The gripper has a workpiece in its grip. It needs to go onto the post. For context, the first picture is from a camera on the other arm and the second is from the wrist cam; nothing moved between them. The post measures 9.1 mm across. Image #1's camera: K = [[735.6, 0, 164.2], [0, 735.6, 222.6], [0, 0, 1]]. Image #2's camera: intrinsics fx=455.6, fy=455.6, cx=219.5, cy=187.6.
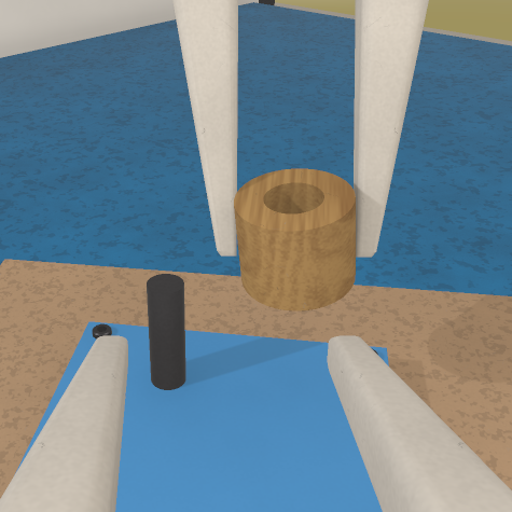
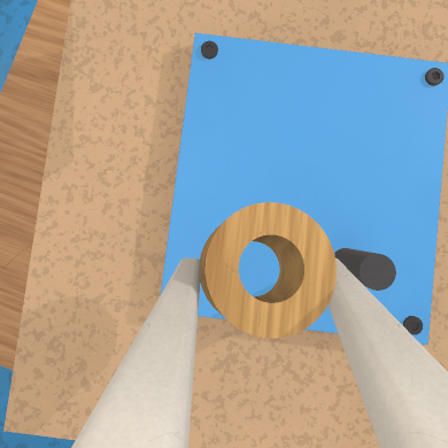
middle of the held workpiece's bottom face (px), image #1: (297, 275)
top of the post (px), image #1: (165, 283)
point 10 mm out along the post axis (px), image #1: (164, 247)
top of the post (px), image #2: (377, 272)
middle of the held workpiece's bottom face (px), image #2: (252, 268)
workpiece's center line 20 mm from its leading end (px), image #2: (270, 268)
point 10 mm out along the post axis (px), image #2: (392, 276)
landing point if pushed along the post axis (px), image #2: (252, 267)
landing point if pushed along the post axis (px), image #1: (296, 287)

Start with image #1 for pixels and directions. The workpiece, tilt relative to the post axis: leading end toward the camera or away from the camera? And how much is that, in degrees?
away, 5.6 degrees

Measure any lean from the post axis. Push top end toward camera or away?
away

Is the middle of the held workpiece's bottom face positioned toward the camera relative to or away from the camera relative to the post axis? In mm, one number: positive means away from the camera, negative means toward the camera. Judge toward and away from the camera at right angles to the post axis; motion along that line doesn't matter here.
-0.5

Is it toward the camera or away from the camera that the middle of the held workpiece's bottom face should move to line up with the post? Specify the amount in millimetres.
away, 0.5 mm

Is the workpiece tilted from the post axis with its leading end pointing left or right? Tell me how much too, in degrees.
right, 5.8 degrees

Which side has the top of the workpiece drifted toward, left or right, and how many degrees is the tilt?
Left, 5.8°

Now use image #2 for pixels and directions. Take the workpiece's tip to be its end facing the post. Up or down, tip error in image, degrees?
Down 5.4°

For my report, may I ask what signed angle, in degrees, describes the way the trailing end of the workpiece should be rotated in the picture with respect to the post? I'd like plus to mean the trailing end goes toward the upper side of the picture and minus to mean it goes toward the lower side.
-5.4°
